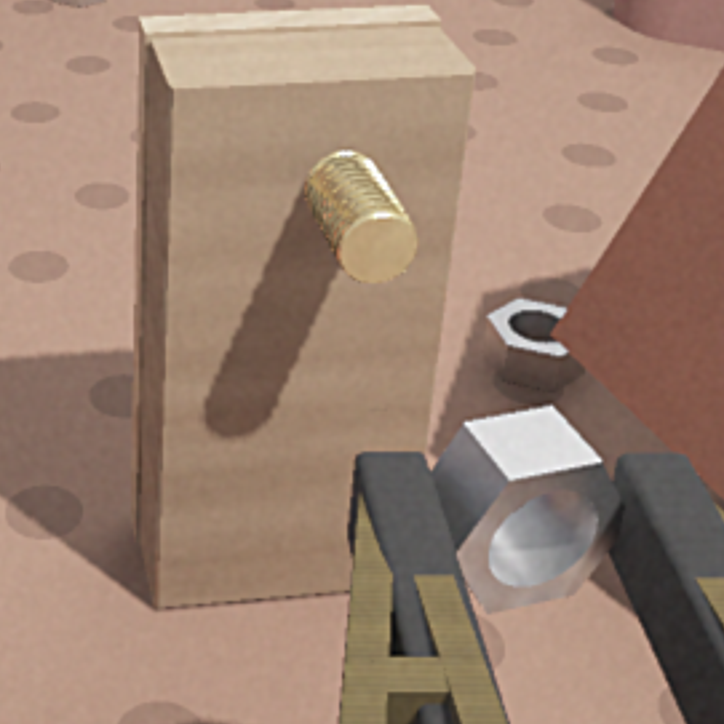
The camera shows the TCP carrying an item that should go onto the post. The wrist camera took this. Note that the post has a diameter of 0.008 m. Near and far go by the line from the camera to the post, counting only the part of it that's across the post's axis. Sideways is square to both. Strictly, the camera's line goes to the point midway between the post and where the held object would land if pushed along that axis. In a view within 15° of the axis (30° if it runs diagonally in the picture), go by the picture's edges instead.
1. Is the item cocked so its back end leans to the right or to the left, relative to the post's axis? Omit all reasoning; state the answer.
right

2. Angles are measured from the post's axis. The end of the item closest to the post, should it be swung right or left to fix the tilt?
It should be swung right.

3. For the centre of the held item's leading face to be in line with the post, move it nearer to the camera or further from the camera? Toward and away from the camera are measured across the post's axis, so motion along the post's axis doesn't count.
nearer

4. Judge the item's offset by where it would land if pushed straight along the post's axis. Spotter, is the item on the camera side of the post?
No
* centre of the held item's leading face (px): (495,478)
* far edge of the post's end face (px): (395,278)
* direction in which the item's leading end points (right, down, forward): [-0.27, -0.42, 0.87]
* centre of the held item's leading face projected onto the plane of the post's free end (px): (387,286)
